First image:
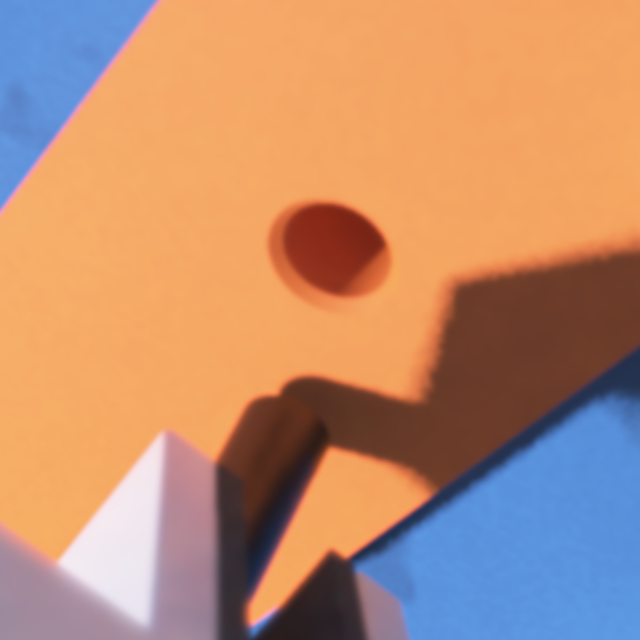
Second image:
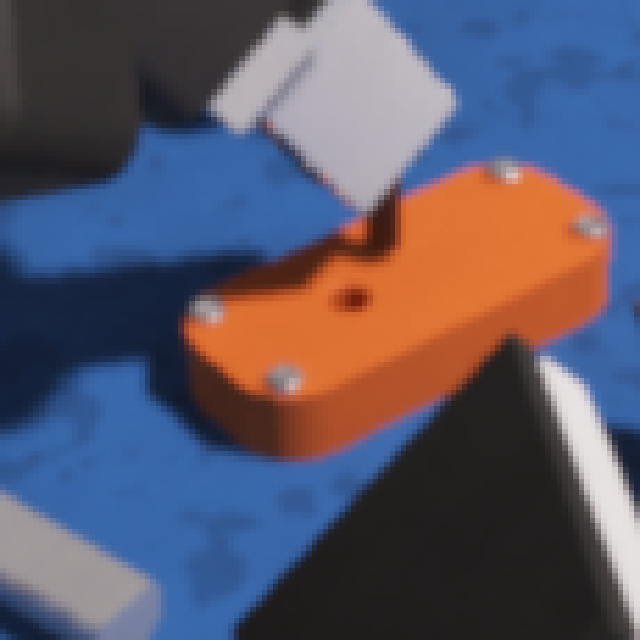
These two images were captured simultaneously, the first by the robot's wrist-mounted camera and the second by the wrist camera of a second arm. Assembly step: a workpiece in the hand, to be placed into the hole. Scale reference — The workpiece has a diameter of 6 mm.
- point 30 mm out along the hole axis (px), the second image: (341, 139)
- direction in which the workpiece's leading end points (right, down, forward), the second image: [0.07, 0.78, 0.62]
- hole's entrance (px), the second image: (347, 297)
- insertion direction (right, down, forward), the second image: [0.09, 0.77, 0.63]
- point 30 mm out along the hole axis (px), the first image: (131, 630)
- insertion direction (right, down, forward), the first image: [0.37, -0.74, 0.56]
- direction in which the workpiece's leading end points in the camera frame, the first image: [0.38, -0.74, 0.55]
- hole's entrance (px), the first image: (332, 258)
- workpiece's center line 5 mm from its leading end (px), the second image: (381, 217)
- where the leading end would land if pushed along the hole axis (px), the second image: (382, 255)
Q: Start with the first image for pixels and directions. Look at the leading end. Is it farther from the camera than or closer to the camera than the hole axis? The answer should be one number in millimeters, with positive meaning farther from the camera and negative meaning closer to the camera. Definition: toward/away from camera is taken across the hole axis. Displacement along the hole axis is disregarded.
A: 12.1
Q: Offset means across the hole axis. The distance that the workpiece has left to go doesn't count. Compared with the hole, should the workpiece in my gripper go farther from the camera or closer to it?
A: It should go closer to the camera.
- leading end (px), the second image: (382, 242)
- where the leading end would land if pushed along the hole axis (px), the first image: (298, 405)
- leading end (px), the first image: (285, 431)
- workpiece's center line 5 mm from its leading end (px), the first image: (256, 485)
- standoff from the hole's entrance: 2.5 mm
